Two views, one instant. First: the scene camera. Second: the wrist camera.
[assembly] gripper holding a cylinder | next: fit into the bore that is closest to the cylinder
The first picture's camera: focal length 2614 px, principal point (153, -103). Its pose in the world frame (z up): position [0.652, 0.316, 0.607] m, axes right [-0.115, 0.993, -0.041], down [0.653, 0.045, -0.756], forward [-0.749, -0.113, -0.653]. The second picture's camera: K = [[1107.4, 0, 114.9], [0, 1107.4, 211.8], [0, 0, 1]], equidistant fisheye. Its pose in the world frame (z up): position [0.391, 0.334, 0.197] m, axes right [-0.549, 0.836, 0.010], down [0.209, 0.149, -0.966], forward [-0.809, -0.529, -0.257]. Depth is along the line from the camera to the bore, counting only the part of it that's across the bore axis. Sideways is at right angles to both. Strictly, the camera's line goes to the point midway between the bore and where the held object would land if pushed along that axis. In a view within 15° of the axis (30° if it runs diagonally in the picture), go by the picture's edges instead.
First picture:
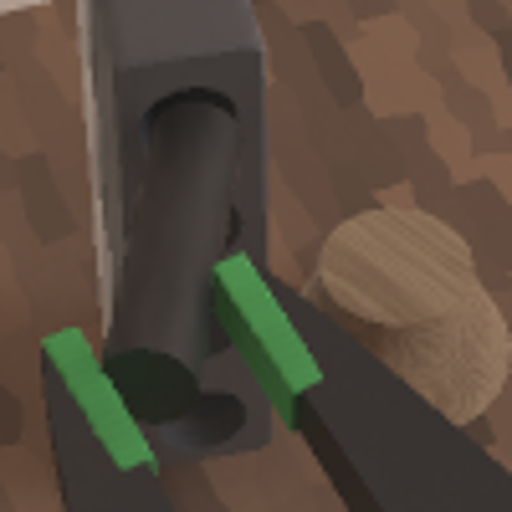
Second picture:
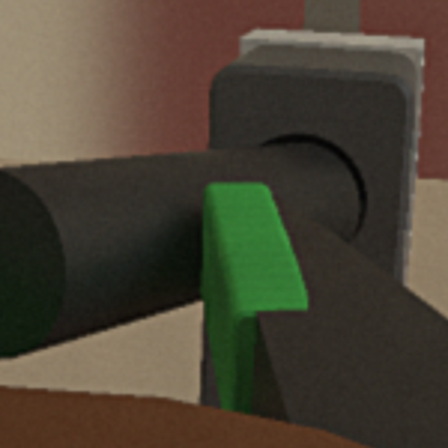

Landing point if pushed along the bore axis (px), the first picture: (193, 123)
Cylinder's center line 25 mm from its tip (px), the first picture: (183, 204)
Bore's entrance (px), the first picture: (189, 124)
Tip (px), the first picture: (197, 137)
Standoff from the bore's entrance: 5 mm
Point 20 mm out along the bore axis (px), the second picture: (284, 228)
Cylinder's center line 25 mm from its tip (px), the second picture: (237, 217)
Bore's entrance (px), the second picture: (299, 200)

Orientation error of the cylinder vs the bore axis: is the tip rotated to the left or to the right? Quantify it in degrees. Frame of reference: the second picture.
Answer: 19° right

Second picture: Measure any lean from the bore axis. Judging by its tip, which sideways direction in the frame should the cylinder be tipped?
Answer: Left
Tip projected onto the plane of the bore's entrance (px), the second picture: (305, 198)
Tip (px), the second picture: (302, 205)
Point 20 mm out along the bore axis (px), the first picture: (205, 183)
